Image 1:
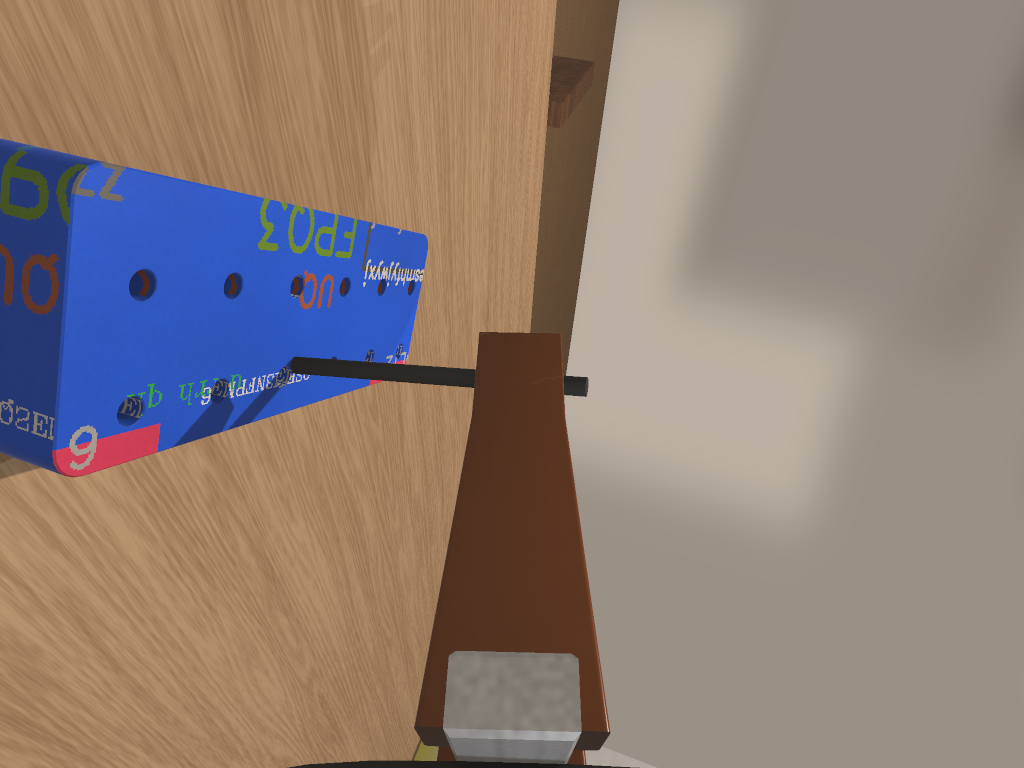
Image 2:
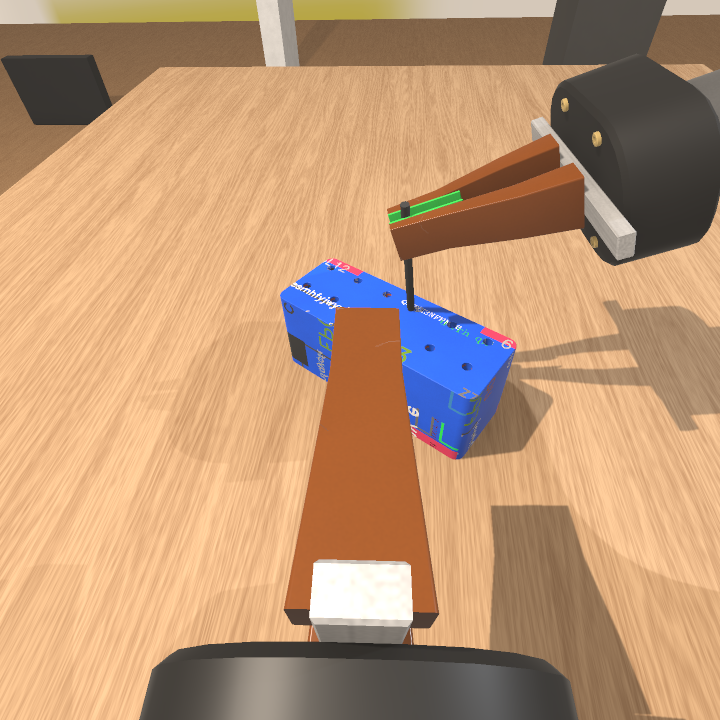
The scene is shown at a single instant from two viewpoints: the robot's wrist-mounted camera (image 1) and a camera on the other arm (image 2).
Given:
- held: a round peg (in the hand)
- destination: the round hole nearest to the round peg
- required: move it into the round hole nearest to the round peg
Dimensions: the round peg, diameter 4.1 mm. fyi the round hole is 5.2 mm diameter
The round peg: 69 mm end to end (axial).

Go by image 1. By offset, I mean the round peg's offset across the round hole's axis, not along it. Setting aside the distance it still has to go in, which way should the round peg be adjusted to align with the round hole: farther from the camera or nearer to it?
Nearer

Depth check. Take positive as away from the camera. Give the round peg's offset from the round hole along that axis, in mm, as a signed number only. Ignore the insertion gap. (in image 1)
+2.2

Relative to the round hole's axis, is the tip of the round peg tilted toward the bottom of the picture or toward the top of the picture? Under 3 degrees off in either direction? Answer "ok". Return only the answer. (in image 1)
Down

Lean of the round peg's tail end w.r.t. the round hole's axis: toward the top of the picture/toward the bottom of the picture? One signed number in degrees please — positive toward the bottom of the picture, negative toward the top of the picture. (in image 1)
-10

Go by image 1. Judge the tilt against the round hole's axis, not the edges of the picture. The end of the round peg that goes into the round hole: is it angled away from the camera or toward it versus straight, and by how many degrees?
Away from the camera, 4°

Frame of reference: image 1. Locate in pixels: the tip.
(295, 365)

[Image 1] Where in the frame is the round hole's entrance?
(284, 377)

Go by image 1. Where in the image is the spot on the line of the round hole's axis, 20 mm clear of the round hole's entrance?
(361, 399)

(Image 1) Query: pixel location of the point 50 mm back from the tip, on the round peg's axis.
(499, 380)

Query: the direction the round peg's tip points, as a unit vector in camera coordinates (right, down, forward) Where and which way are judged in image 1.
[-0.96, -0.07, 0.26]

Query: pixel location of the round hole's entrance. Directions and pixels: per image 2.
(418, 308)

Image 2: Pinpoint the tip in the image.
(411, 308)

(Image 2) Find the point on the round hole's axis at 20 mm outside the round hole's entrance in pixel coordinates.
(420, 279)

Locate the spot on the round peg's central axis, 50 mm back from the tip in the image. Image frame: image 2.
(406, 238)

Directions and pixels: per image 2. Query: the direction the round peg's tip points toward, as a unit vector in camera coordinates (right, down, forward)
[0.13, 0.55, 0.83]

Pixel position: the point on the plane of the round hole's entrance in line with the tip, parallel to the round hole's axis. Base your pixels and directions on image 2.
(410, 309)

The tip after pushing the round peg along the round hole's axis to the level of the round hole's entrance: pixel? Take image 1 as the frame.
(293, 364)

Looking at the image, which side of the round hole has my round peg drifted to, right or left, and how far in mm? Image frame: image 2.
Left, 4.0 mm

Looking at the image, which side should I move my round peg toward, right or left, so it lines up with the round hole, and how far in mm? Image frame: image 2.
Right, 4.0 mm

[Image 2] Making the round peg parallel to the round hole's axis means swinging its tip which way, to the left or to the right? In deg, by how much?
Left, 5 degrees

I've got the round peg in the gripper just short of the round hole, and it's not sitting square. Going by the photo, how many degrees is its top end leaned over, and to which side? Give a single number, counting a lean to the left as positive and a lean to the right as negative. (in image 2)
5°
